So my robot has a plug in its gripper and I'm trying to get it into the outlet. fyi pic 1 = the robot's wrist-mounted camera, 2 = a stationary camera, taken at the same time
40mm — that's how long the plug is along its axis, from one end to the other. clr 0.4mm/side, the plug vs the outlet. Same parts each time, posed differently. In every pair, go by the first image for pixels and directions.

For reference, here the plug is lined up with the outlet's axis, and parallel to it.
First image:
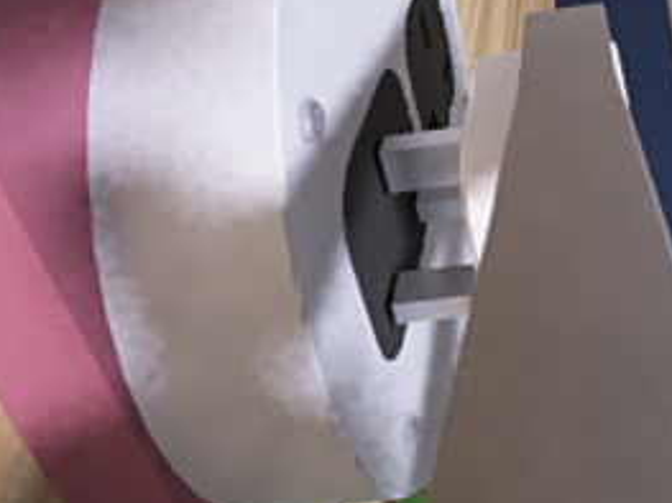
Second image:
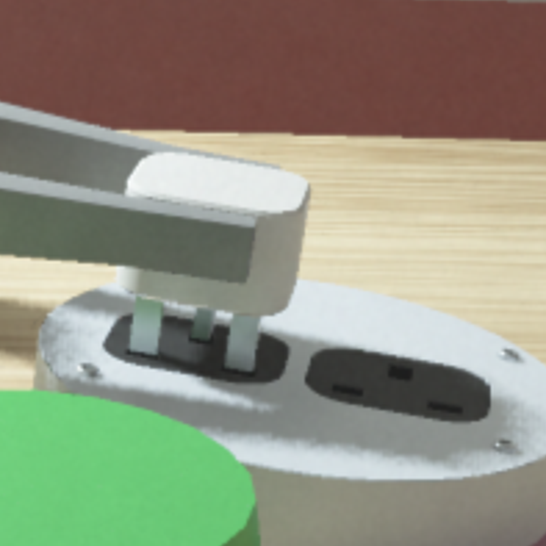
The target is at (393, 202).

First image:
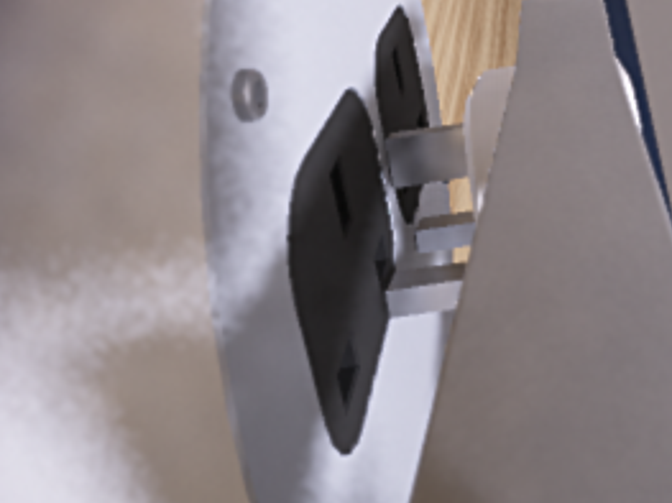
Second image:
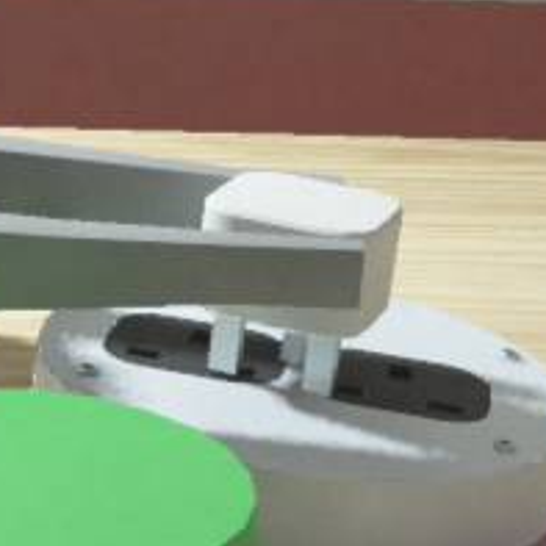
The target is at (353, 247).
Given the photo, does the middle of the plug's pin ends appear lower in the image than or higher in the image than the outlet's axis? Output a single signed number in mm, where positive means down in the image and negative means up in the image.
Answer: -4.8
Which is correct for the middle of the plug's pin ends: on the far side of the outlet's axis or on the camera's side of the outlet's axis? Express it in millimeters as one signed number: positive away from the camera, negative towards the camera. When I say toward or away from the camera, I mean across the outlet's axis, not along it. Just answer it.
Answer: 21.1
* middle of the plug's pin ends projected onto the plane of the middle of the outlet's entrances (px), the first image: (389, 206)

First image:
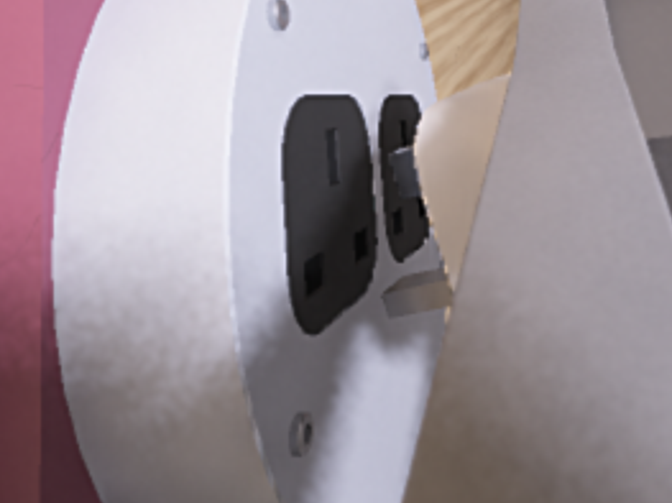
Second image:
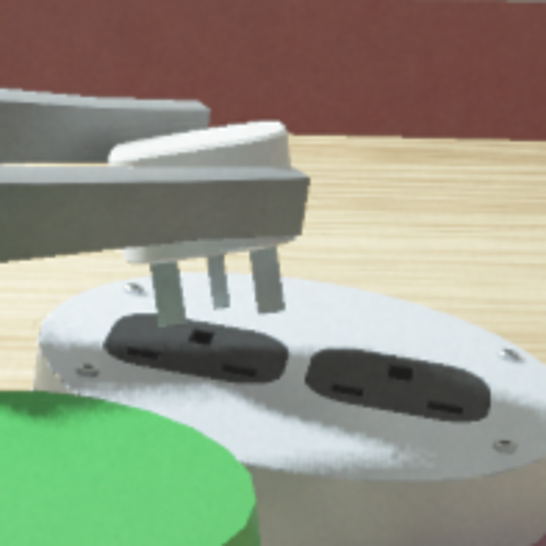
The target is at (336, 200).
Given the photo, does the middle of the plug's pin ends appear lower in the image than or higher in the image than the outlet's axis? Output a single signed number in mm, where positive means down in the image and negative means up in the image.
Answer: 4.0
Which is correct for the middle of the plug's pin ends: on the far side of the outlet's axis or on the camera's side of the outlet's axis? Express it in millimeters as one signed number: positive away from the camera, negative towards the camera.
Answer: 5.4
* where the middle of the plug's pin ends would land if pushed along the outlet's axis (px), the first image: (348, 223)

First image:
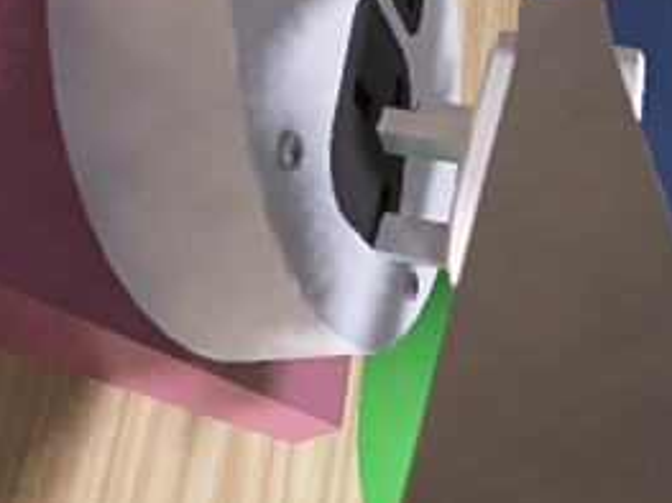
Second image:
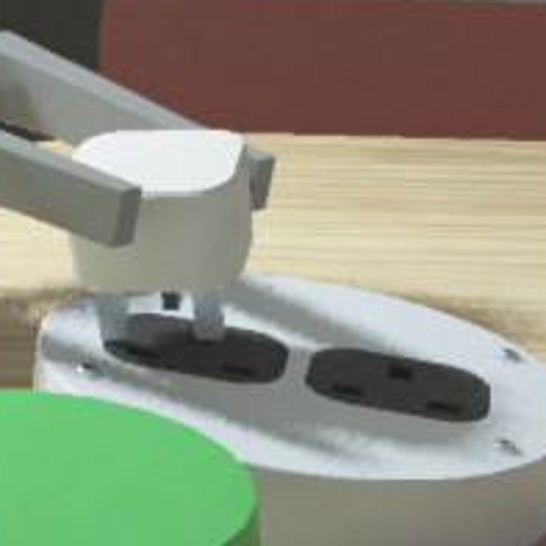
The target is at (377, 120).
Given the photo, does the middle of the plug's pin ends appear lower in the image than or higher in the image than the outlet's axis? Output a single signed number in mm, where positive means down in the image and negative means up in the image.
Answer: 5.1
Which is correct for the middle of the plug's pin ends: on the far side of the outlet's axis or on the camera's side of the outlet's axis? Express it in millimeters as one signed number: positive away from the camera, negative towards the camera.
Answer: -7.2
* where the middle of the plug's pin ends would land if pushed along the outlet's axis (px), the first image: (364, 151)

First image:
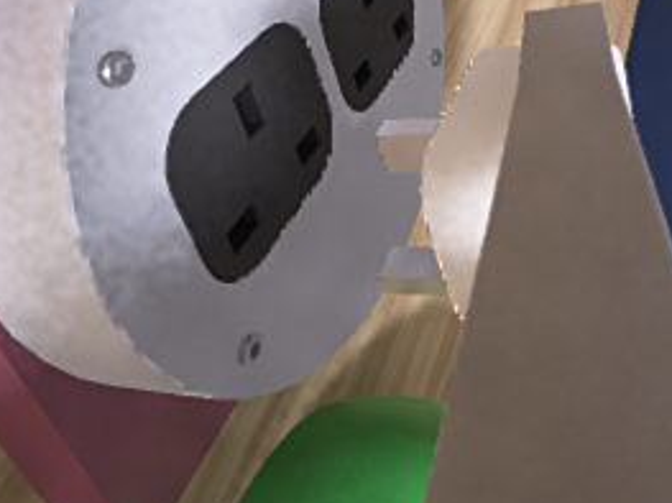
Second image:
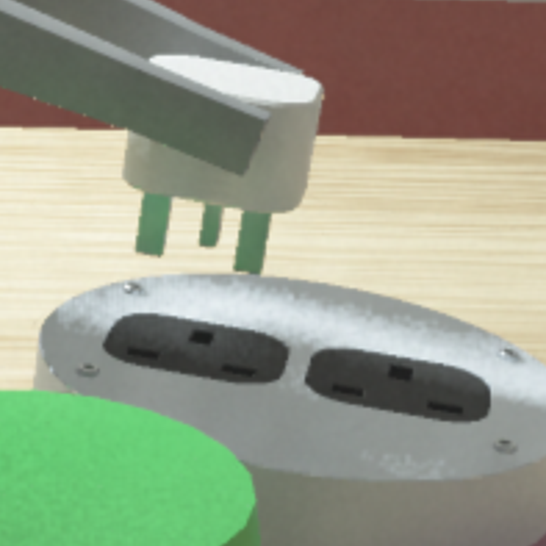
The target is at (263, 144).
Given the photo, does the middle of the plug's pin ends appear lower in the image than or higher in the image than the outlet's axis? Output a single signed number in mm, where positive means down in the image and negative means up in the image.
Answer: 5.2
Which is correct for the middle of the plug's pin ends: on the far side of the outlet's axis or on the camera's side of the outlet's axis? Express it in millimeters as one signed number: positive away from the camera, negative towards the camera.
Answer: 3.5
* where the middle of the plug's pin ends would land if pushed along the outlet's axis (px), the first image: (271, 174)
